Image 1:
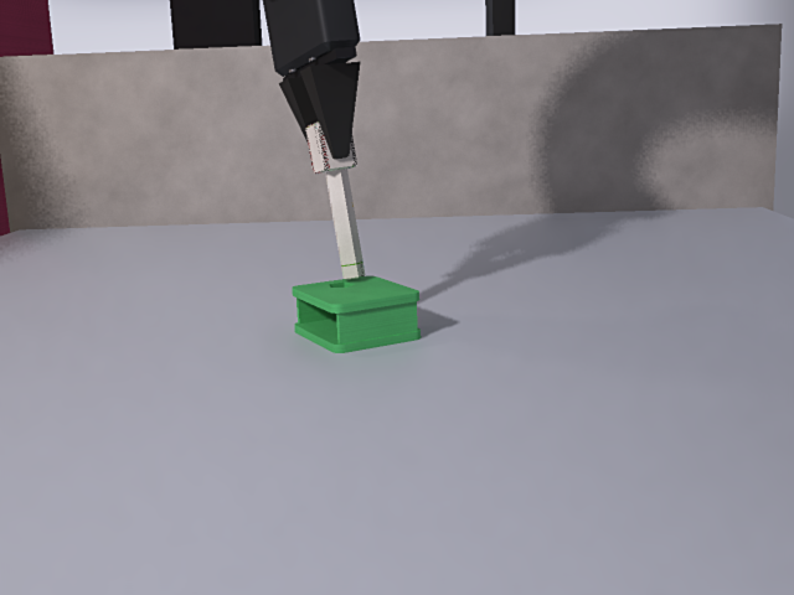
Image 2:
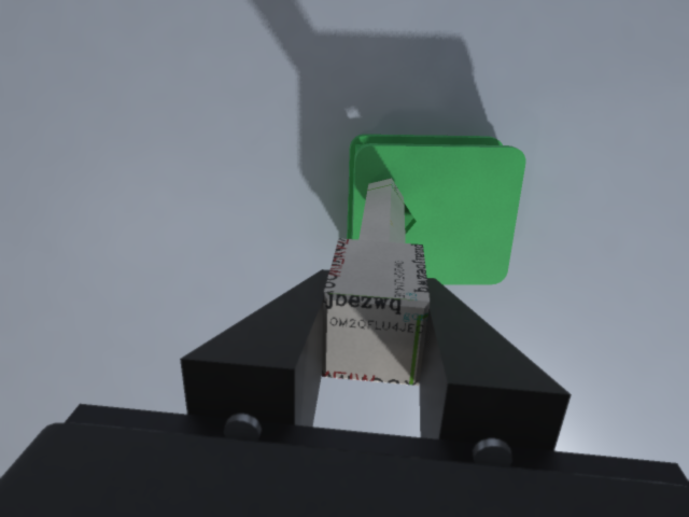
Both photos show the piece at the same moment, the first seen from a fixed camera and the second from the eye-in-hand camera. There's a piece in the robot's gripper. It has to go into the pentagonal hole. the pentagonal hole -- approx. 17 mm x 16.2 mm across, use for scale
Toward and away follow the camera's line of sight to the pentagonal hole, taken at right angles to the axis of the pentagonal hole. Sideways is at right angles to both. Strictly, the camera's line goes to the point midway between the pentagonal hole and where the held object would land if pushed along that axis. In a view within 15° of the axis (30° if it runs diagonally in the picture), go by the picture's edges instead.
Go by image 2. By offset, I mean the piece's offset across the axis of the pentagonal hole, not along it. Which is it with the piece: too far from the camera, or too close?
Too close to the camera, 12.2 mm.
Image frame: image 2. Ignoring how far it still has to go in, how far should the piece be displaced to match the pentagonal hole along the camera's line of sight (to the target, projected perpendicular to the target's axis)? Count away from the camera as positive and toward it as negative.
+12.2 mm
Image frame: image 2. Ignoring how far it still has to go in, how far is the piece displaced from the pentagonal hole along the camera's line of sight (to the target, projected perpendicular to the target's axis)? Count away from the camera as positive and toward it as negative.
-12.2 mm
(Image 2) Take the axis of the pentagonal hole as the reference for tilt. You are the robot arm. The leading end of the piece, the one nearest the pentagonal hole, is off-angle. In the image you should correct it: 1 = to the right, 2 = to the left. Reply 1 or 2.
2
